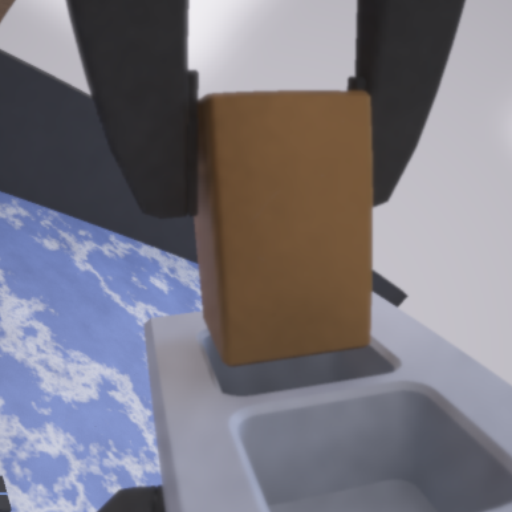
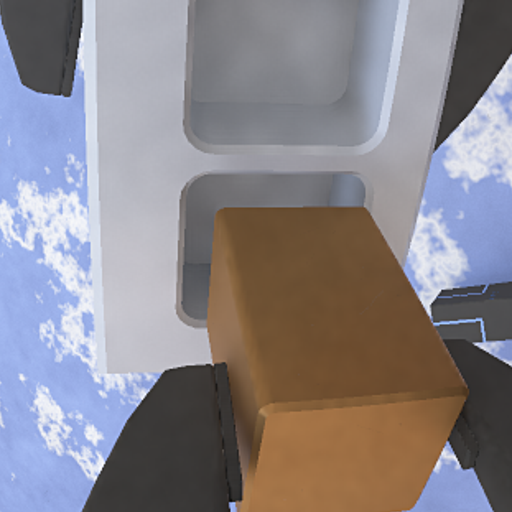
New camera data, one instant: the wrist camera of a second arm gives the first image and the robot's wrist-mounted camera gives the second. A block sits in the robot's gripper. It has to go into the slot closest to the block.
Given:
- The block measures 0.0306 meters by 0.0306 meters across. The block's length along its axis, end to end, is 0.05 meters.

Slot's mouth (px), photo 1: [291, 347]
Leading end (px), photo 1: [280, 332]
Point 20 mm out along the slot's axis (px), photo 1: [288, 258]
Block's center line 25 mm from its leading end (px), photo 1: [275, 218]
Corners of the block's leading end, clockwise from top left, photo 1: [206, 319], [320, 305], [367, 347], [228, 367]
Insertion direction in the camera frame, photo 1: [0.06, 0.91, 0.41]
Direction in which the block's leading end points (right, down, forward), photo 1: [0.06, 0.91, 0.41]
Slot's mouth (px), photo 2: [272, 255]
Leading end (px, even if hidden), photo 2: [284, 269]
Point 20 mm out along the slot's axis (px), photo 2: [292, 318]
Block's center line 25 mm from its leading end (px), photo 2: [313, 354]
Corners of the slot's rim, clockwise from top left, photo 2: [187, 177], [371, 177], [341, 318], [181, 324]
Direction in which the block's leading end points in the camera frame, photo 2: [-0.09, -0.51, 0.85]
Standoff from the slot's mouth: 3.4 mm
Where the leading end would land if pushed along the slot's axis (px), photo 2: [281, 259]
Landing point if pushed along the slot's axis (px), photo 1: [281, 346]
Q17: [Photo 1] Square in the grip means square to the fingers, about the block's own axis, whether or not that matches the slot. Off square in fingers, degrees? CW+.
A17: +5.9°
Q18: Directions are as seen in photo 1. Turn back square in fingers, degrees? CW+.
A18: -5.9°
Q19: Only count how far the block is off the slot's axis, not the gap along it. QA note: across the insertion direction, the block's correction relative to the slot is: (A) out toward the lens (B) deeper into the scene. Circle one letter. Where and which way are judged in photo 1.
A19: A
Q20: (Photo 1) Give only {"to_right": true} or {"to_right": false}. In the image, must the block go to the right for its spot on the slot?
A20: {"to_right": true}
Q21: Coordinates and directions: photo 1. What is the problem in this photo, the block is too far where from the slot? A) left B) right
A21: A
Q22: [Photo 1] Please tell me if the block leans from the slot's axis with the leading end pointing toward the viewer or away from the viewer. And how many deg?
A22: 0.2° away
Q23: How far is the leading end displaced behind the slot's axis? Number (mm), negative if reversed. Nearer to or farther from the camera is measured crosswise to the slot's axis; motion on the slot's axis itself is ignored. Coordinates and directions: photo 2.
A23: +1.9
